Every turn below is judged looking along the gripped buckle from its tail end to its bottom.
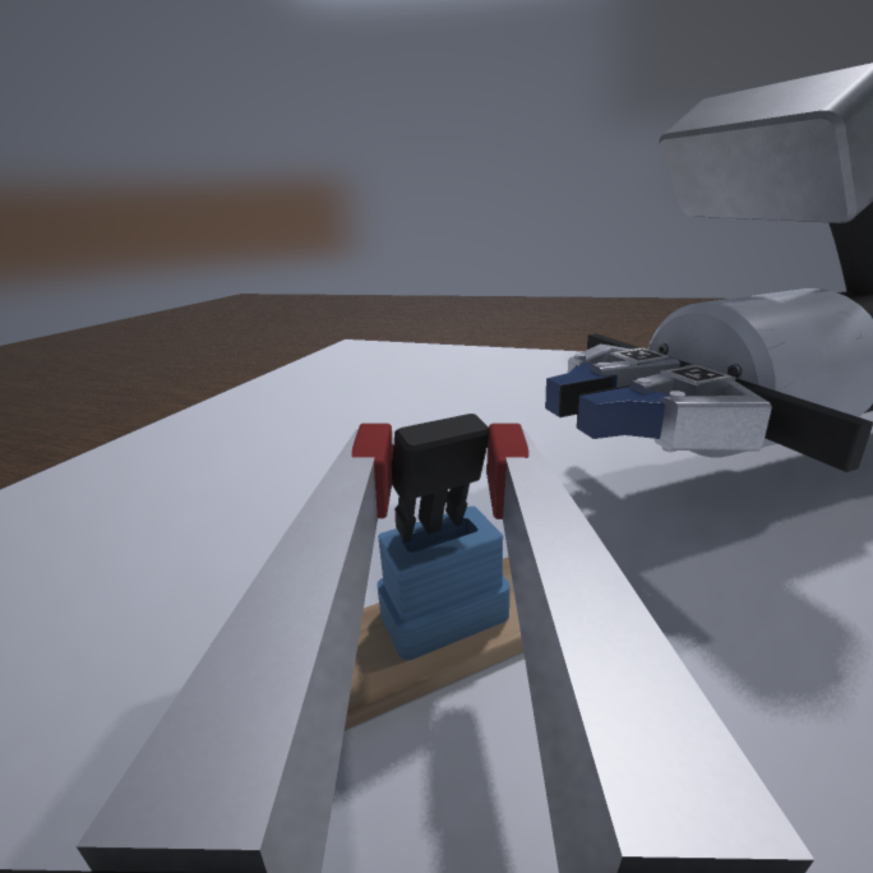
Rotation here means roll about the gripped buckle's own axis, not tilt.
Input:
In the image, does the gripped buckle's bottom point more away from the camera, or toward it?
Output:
Away

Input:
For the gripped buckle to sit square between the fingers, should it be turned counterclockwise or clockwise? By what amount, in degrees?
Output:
28 degrees clockwise
